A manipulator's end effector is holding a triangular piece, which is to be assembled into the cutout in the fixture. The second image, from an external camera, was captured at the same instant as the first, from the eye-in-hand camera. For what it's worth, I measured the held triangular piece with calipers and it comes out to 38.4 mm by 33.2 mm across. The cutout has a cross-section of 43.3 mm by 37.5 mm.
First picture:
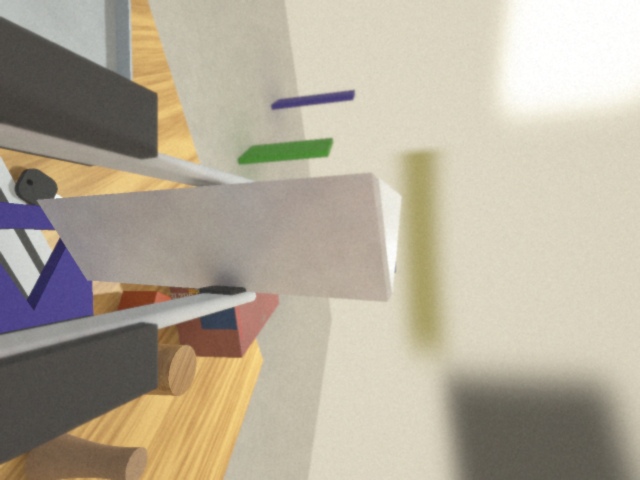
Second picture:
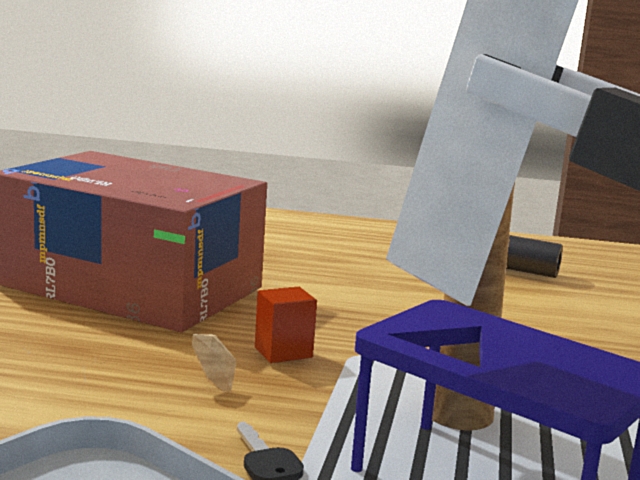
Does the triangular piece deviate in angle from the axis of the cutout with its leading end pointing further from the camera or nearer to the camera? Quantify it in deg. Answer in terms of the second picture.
further, 4.0 deg
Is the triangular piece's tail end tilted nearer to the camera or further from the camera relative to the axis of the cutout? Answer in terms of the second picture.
nearer
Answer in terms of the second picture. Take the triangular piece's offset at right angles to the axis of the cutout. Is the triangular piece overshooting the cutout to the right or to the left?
left
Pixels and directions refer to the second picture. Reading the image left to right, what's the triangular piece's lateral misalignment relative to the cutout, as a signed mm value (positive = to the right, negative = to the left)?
-5.8 mm
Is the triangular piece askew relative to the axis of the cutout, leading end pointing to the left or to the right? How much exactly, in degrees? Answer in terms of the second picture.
left, 11.3 deg
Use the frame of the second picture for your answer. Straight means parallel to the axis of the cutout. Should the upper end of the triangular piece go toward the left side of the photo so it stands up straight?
Yes
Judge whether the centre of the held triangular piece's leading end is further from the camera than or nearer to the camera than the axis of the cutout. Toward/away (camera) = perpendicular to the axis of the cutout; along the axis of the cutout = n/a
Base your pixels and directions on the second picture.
nearer
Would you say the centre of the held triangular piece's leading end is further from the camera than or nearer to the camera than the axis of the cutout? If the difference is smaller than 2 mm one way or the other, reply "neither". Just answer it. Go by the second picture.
nearer
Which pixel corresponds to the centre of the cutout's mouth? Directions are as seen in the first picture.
x=32, y=255
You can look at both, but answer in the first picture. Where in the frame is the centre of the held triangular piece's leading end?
x=85, y=230
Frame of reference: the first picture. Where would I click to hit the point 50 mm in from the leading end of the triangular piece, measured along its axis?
x=170, y=228
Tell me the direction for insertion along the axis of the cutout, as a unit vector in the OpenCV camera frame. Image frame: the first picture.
[-0.98, 0.04, 0.20]
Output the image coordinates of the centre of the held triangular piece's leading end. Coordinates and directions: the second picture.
x=441, y=279
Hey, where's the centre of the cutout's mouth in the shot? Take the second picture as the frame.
x=449, y=341
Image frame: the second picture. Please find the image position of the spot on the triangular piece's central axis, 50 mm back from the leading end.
x=483, y=154
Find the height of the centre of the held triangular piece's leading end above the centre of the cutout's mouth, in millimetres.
28.2 mm
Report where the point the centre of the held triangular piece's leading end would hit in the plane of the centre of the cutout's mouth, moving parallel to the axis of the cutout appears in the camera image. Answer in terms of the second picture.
x=433, y=348
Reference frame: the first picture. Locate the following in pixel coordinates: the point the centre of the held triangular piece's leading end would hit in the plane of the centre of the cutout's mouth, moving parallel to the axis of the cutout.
x=33, y=232
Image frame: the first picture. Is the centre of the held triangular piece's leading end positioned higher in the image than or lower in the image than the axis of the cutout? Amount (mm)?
higher, 10.6 mm
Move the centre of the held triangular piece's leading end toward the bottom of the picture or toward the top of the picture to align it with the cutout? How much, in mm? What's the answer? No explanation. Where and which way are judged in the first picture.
down, 10.6 mm
